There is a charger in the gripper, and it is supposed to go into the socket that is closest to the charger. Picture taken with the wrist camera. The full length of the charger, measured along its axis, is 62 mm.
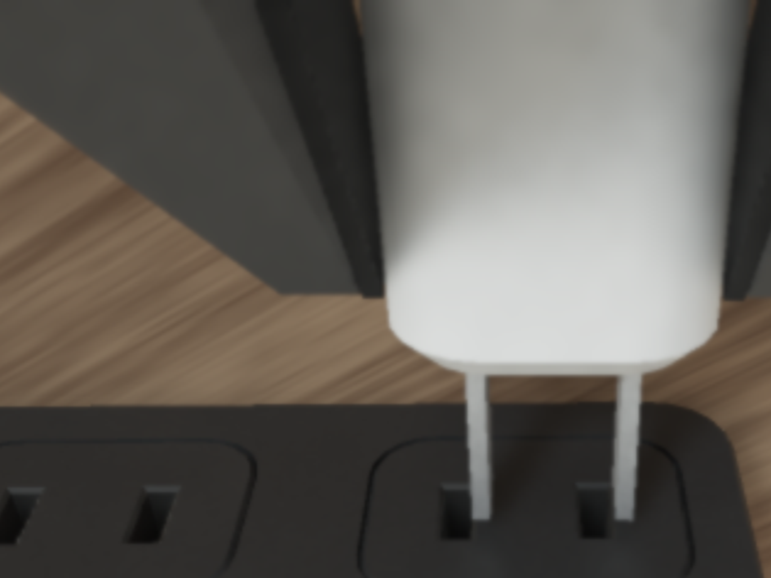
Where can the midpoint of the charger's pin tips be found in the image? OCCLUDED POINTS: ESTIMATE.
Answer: [552, 501]
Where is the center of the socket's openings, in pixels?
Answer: [526, 510]
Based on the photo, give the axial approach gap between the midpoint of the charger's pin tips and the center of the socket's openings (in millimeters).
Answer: 1 mm
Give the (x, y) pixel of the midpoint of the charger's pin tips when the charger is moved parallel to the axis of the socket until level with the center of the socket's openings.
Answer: [552, 513]
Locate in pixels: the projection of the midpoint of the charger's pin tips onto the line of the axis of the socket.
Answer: [526, 498]
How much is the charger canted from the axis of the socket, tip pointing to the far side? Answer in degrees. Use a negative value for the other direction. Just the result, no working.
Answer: -1
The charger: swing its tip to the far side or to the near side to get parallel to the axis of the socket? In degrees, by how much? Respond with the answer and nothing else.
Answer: Far side, 1°
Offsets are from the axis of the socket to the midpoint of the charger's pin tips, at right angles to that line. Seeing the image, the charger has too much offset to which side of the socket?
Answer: The right
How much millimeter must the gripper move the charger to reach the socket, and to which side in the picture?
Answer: 2 mm to the left
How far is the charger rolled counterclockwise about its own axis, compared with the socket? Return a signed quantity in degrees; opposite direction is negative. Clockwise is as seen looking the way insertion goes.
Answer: -1
